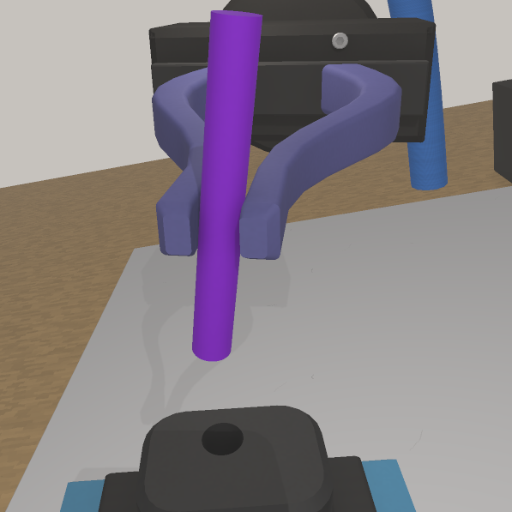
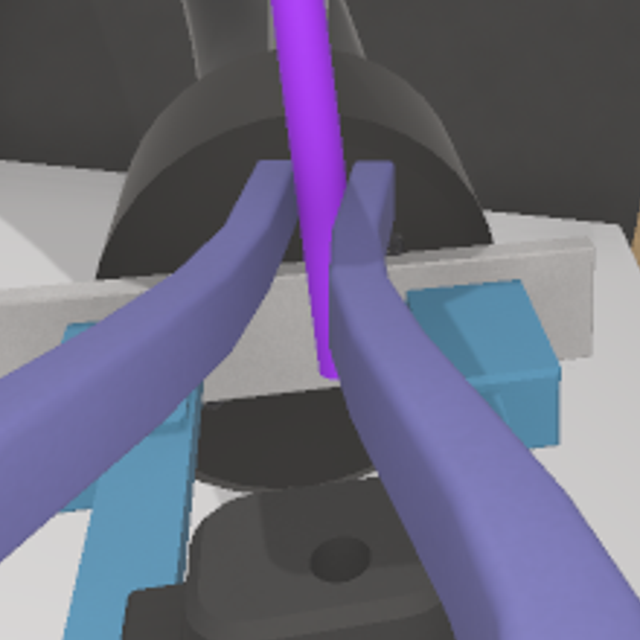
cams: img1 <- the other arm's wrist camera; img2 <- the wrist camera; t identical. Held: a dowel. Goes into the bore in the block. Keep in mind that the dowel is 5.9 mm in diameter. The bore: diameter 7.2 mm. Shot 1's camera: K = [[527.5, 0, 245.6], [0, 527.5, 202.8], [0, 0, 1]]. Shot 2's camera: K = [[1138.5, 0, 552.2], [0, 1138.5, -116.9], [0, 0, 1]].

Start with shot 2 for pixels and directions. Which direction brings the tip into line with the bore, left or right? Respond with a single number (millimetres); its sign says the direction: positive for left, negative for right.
0.5
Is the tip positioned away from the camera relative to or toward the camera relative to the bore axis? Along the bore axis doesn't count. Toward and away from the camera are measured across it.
away
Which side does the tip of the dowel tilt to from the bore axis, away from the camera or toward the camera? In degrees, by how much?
toward, 3 degrees
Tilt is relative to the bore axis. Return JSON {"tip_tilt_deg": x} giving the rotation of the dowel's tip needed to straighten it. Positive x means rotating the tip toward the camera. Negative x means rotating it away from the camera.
{"tip_tilt_deg": -3}
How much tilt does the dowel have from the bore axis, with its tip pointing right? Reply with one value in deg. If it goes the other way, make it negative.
7
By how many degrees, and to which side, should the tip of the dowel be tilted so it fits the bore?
7° to the left
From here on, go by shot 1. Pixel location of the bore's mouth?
(222, 438)
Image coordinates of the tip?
(211, 348)
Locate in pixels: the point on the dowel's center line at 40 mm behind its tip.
(231, 79)
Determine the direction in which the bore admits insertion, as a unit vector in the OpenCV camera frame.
[0.03, 0.93, 0.36]
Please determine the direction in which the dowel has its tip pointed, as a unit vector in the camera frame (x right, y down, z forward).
[-0.09, 0.91, 0.41]
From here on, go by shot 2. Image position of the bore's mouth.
(340, 559)
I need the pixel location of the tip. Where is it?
(344, 365)
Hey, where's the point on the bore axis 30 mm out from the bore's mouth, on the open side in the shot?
(339, 326)
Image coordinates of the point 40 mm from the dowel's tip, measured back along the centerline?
(302, 39)
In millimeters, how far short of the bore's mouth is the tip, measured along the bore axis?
22.2 mm
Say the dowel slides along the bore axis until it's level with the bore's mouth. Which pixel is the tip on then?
(344, 531)
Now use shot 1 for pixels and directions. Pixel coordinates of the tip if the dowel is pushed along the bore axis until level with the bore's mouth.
(218, 459)
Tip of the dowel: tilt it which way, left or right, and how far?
6° to the right
